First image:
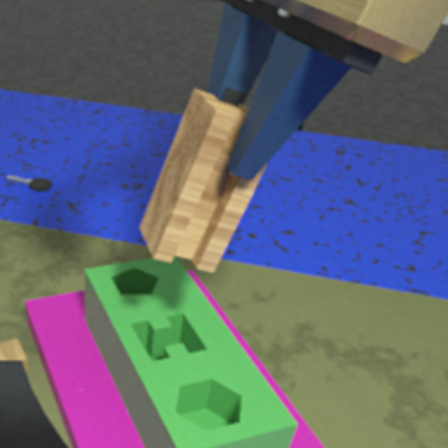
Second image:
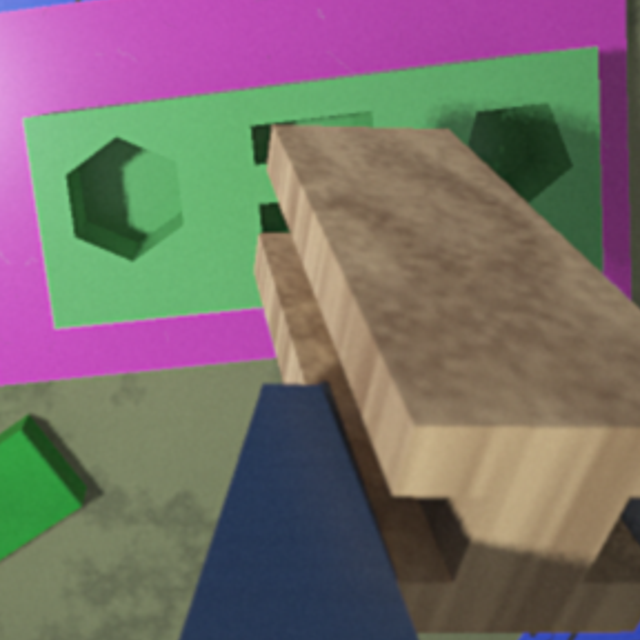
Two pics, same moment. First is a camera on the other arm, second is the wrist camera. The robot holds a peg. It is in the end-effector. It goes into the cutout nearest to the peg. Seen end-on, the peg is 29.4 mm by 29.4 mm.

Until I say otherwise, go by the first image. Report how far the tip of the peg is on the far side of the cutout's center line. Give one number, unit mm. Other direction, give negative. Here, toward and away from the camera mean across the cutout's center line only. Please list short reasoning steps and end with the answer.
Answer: The first image: tip at [175, 249], cutout at [168, 336]
The second image: tip at [345, 204], cutout at [316, 177]
Let g be the gap along the axis, d the offset away from the first image's camera, and s the offset to the right in the first image
s ≈ -1.3 mm
In the first image it looks 39.6 mm out along the axis: 0.76 g + 0.65 d = 39.6
In the second image it looks 6.8 mm out along the axis: 0.24 g + 0.93 d + 0.26 s = 6.8
Solving: g = 58.4 mm, d = -7.4 mm
Answer: -7.4
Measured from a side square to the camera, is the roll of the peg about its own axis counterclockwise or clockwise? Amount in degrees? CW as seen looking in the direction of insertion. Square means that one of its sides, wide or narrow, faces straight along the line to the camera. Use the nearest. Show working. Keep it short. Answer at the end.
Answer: Across its tip, its midline runs from [146, 242] to [203, 256]
Square to the camera, that would run from [146, 236] to [205, 262]
So it's rolled about 25° counterclockwise
Answer: counterclockwise, 25 deg
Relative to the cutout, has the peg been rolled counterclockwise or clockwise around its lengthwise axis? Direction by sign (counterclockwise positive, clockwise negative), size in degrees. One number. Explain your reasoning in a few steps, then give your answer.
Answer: Across its tip, its midline runs from [146, 242] to [203, 256]
Matched to the cutout, that would run from [147, 245] to [201, 253]
So it's rolled about 9° clockwise
Answer: -9
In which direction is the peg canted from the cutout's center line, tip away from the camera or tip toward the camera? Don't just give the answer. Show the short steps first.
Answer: If it were straight, the peg would be seen about 58° from end-on
It's seen about 69° from end-on
Its back end leans 69 - 58 = 11° away from the camera, so its tip points toward the camera
Answer: toward
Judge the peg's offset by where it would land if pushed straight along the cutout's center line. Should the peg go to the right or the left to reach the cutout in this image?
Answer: The right
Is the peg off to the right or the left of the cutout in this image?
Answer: The left
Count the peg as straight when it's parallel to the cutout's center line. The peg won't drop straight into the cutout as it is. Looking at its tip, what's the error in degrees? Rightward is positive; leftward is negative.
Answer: -17°
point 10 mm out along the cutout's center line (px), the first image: [169, 321]
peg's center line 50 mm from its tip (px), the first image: [223, 142]
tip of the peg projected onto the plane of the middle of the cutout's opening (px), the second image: [291, 163]
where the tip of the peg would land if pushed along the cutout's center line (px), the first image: [164, 345]
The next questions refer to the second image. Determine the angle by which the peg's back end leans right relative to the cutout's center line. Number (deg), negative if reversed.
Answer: 4
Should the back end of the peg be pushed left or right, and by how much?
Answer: Left, 4°
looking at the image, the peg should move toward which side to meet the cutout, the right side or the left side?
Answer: the right side
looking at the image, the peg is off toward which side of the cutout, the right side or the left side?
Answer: the left side
